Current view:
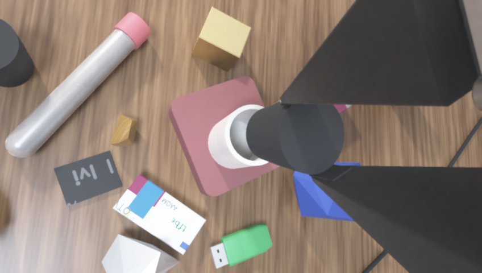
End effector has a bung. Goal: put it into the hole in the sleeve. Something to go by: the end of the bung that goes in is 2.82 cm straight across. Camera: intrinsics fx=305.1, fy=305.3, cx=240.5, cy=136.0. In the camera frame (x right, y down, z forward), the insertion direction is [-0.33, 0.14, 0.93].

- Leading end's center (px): (270, 133)
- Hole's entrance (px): (254, 134)
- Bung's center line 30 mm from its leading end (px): (308, 135)
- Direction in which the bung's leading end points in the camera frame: [-0.41, -0.02, 0.91]
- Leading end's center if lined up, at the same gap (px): (270, 128)
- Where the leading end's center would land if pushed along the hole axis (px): (253, 139)
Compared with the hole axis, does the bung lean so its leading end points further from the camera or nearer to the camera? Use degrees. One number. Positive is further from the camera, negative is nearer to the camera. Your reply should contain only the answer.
-1.3
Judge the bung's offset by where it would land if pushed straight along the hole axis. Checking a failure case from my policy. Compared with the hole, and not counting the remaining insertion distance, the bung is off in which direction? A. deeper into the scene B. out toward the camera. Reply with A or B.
B
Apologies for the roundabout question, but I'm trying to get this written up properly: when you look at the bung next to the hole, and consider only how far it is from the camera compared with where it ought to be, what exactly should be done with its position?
Move it farther from the camera
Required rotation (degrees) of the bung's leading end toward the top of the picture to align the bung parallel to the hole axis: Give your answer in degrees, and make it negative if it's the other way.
-10.4
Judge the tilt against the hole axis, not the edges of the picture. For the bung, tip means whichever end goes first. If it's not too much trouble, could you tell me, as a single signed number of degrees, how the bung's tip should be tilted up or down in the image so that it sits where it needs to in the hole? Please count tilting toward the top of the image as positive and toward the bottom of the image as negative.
-10.4°
